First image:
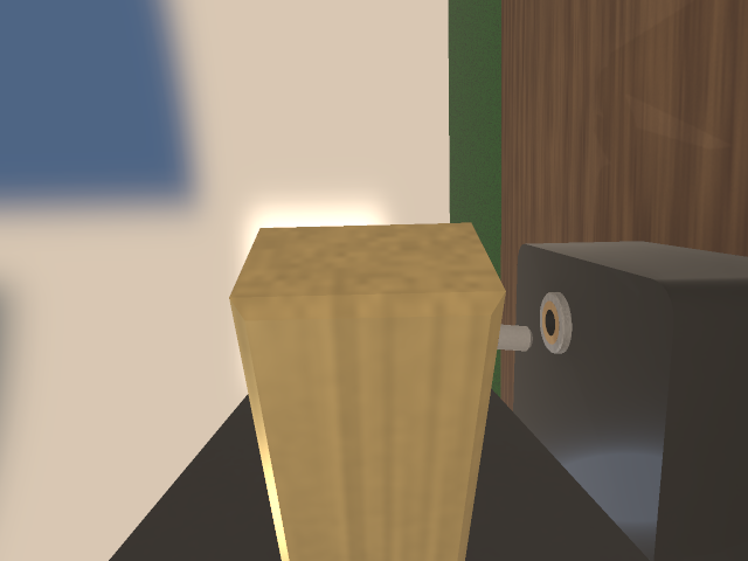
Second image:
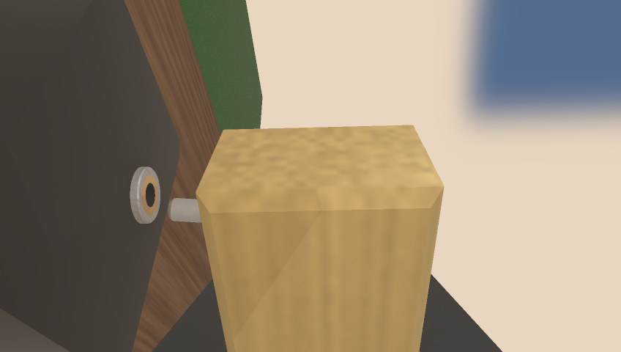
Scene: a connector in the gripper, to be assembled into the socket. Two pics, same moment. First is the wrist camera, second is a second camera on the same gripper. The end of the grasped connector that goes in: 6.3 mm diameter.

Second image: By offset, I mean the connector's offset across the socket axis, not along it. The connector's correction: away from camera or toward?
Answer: Away from the camera.

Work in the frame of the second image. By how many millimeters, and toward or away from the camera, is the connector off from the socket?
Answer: 5.8 mm toward the camera.

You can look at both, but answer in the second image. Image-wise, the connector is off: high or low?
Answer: Low

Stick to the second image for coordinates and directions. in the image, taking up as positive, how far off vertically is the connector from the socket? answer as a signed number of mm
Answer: -4.1 mm
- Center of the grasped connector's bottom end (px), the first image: (529, 338)
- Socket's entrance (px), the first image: (550, 322)
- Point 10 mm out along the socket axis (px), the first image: (513, 323)
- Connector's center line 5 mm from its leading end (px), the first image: (510, 337)
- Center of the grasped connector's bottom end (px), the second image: (170, 209)
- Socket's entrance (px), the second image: (150, 195)
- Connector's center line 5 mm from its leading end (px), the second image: (188, 210)
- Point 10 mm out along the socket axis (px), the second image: (184, 194)
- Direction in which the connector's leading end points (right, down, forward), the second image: [-1.00, -0.07, -0.05]
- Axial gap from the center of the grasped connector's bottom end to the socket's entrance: 7.9 mm
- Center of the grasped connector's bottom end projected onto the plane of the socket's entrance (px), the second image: (142, 209)
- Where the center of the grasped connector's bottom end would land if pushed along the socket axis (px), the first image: (560, 338)

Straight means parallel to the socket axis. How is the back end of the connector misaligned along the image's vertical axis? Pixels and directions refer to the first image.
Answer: Tilted up

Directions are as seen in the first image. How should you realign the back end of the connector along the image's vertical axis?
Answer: Tilt it down
